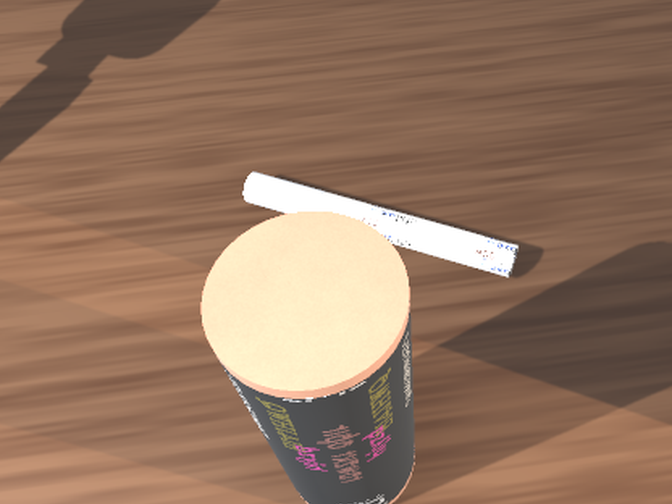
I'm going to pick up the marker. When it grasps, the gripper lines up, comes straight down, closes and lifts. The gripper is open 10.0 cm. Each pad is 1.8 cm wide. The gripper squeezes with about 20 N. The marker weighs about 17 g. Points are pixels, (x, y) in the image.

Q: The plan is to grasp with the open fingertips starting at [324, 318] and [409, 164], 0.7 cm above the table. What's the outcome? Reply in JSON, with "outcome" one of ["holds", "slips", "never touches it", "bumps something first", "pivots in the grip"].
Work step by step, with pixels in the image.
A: Way in: clear.
The fingers overlap it by 0.9 cm from their tips.
Width at the pads: 1.6 cm
Once gripped, the pads press on it head-on.
Weight: about 17 g
Center of mass: [376, 222], 0.0 cm horizontally from the middle of where it's gripped
The pads can hold that.
Answer: {"outcome": "holds"}
